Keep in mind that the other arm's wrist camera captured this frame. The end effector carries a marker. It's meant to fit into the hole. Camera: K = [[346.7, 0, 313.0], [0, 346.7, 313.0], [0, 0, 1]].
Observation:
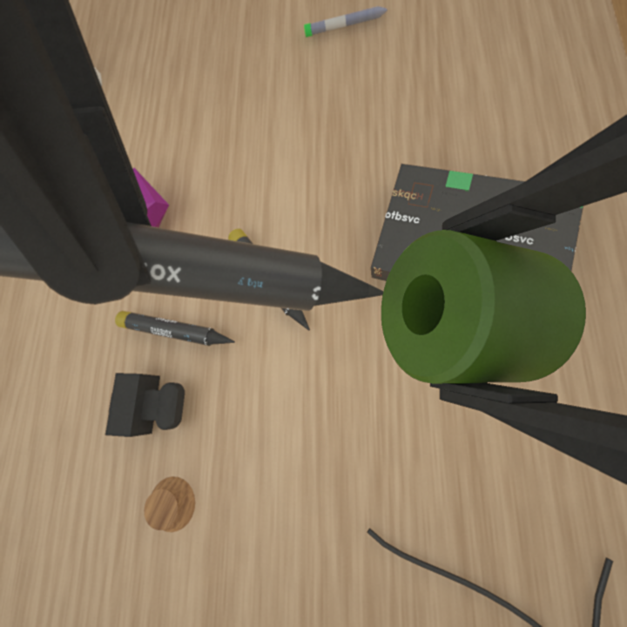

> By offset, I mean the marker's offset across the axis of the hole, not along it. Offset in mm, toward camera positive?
-5.4 mm
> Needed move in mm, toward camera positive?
5.4 mm
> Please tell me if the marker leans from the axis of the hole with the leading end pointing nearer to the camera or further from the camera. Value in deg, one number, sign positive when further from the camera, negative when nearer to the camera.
-5
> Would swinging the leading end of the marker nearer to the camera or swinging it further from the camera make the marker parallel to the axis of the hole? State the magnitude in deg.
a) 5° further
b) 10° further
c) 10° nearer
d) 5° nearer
a
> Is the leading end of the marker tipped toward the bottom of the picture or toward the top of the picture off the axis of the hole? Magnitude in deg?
down, 1°
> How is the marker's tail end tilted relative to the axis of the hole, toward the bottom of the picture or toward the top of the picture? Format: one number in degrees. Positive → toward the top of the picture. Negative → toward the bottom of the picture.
1
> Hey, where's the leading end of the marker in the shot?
(381, 293)
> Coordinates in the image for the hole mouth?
(421, 304)
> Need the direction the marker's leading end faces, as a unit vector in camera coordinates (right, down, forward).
[0.94, 0.10, 0.34]
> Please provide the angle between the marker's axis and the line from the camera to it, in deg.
60°
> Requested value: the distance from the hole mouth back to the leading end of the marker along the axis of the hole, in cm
1.11 cm
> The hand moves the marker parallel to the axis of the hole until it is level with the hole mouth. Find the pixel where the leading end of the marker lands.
(410, 296)
